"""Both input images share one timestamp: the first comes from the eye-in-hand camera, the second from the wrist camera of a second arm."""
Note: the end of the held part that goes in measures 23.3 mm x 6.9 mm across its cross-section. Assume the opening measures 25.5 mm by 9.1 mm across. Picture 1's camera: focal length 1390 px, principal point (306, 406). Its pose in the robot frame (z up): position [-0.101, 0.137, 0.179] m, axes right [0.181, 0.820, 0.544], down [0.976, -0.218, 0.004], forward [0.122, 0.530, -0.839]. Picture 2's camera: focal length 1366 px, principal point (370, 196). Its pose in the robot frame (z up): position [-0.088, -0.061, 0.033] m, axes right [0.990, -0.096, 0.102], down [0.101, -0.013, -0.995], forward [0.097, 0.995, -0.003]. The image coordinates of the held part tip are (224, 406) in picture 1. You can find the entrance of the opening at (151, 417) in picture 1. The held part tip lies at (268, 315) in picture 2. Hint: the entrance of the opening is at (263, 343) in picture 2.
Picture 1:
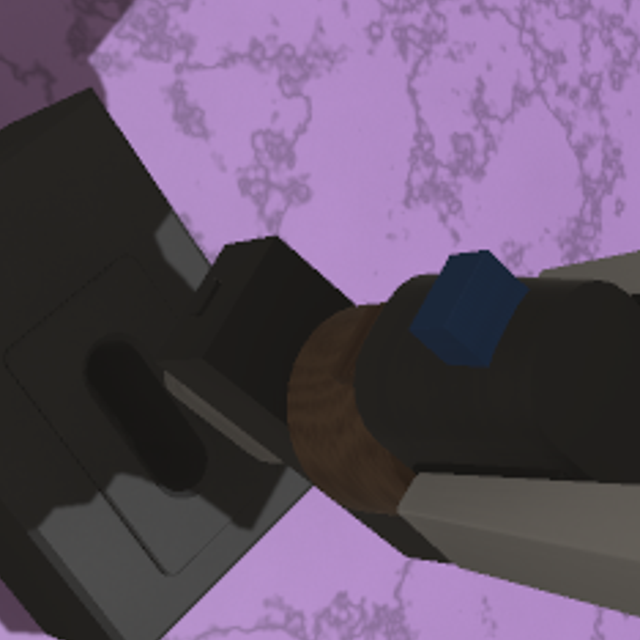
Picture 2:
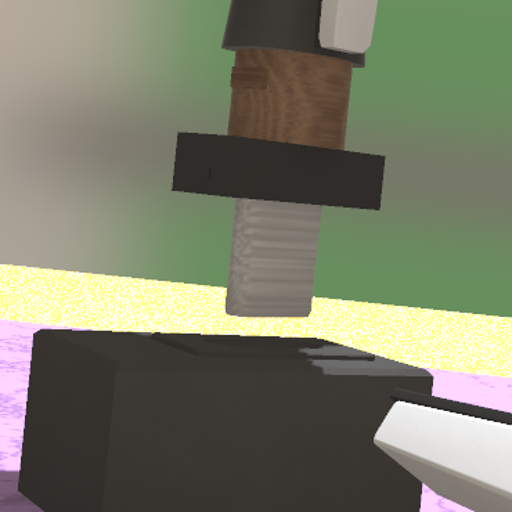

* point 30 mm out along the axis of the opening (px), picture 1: (259, 419)
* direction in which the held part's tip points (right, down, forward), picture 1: [-0.54, 0.00, 0.84]
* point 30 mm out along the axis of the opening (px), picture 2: (278, 200)
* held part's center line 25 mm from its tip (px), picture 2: (280, 199)
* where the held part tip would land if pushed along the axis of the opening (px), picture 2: (265, 338)
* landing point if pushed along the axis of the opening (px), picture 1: (207, 406)

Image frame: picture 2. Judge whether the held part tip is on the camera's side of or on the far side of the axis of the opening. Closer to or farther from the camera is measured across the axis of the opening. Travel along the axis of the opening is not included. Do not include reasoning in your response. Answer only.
far side

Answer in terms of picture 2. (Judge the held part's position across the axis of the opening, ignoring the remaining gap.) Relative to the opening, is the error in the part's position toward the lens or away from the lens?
Away from the lens

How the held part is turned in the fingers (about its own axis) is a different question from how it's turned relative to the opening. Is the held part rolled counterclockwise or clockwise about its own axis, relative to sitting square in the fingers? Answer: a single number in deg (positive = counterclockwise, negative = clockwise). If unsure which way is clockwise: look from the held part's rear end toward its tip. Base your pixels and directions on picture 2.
4

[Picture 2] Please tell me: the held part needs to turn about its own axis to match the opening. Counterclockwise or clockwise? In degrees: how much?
17° clockwise
